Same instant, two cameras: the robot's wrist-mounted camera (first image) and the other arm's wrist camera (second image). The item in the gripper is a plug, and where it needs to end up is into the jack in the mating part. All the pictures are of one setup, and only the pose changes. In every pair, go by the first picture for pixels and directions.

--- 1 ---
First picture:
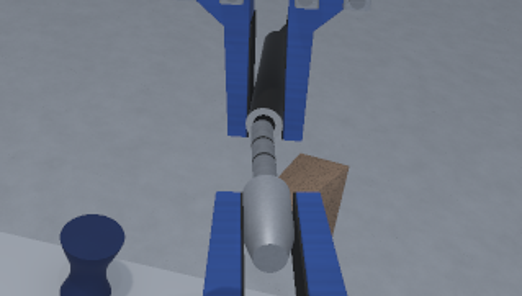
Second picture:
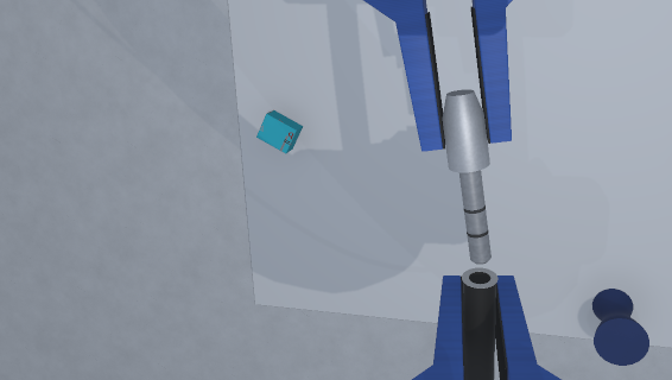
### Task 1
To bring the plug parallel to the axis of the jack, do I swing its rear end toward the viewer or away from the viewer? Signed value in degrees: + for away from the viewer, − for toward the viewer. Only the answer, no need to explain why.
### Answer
0
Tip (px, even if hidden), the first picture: (261, 127)
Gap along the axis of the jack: 8.2 mm

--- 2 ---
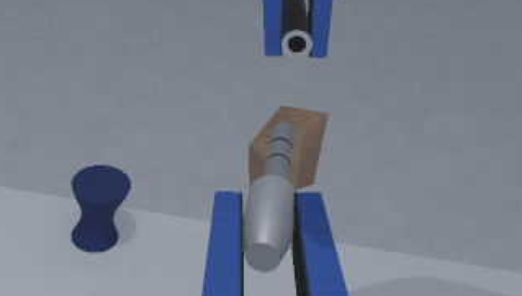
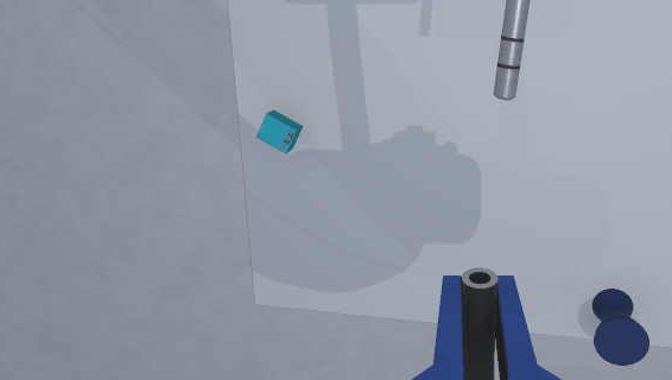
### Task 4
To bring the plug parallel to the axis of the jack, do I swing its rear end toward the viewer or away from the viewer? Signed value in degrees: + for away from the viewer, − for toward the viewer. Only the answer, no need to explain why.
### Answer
1
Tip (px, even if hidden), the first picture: (283, 129)
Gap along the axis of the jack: 57.0 mm

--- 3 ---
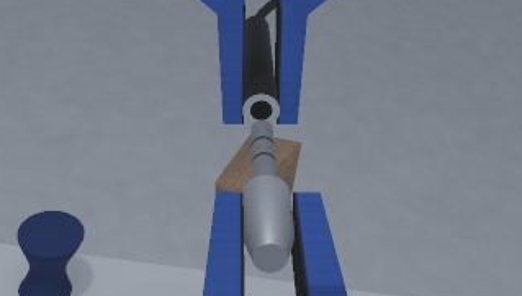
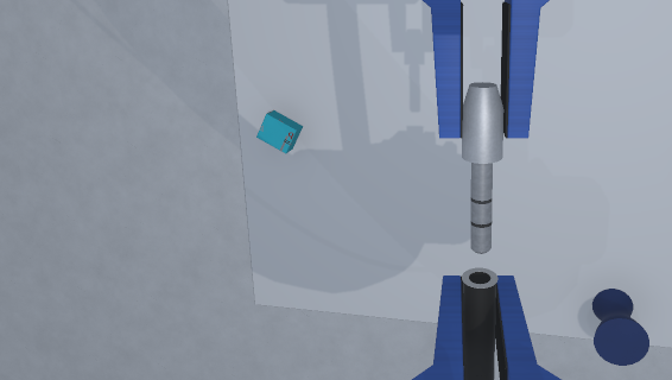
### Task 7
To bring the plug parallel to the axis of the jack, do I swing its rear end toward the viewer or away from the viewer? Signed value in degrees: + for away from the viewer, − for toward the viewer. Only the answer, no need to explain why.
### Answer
0
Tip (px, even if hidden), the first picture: (261, 127)
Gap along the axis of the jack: 9.5 mm

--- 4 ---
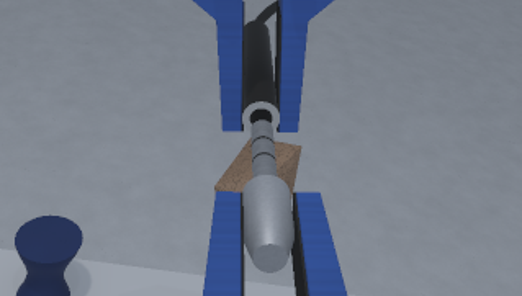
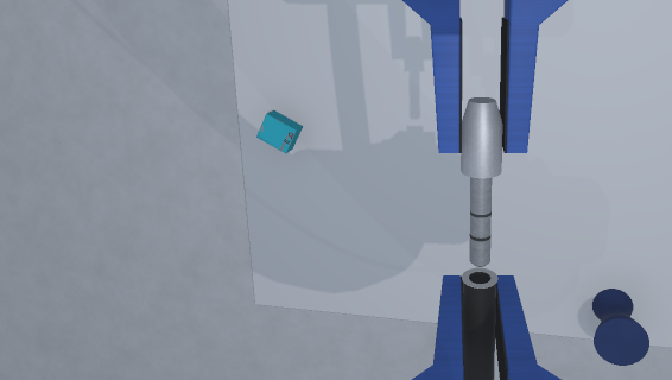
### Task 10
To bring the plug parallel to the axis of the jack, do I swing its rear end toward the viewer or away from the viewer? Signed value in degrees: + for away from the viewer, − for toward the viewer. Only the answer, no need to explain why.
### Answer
0
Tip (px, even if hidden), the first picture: (261, 127)
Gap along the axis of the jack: 5.0 mm
